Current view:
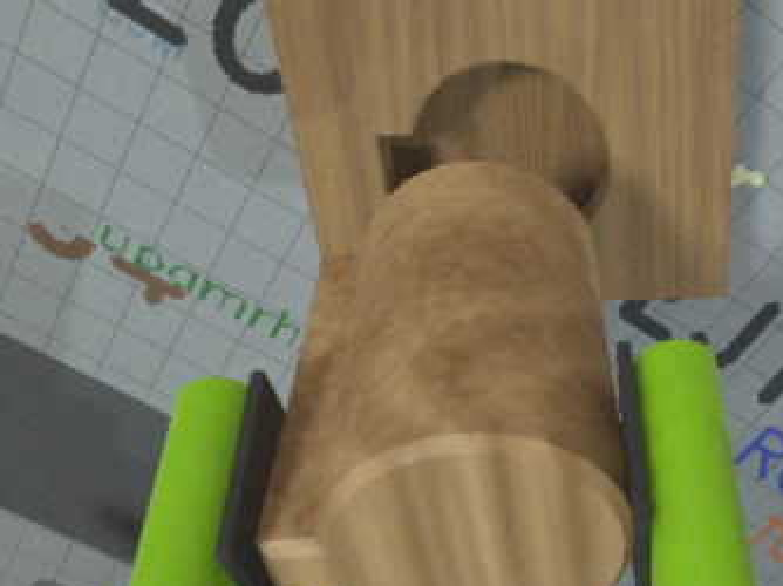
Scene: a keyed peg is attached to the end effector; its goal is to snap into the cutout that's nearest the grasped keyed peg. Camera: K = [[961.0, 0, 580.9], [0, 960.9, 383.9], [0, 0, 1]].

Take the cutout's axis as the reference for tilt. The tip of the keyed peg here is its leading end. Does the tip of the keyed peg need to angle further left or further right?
Further right
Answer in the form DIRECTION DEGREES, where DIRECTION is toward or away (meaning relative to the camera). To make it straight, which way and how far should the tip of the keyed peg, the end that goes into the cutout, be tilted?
away 5.2
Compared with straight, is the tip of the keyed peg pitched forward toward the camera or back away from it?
The tip is pitched forward toward the camera.
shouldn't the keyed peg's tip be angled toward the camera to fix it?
no
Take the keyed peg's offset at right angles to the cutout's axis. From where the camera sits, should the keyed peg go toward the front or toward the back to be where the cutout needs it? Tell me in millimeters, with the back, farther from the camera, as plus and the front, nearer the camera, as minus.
+0.7 mm
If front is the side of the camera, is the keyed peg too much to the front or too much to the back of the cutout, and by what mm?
Too much to the front, 0.7 mm.
